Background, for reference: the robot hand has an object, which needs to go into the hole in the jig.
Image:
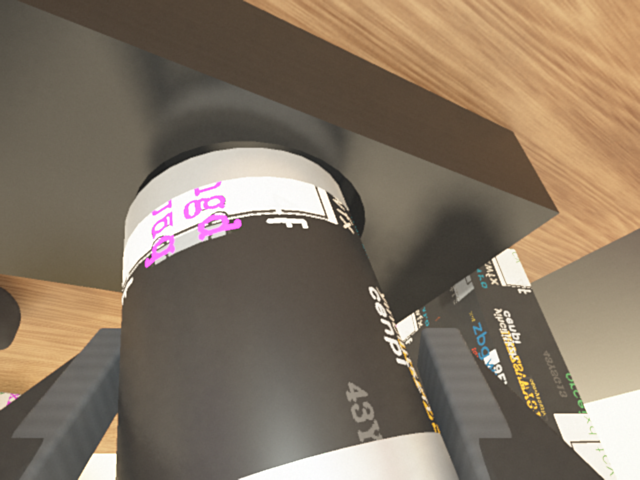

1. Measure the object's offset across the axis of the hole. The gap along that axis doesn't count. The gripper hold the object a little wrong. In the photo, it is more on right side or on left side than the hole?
Left side
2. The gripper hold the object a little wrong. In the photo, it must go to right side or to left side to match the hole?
Right side
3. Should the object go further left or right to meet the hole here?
right
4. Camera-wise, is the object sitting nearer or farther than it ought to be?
nearer
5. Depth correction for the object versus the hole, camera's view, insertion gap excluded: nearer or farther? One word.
farther
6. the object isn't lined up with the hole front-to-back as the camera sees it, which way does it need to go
back, away from the camera
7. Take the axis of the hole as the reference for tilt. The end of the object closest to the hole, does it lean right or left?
It leans left.
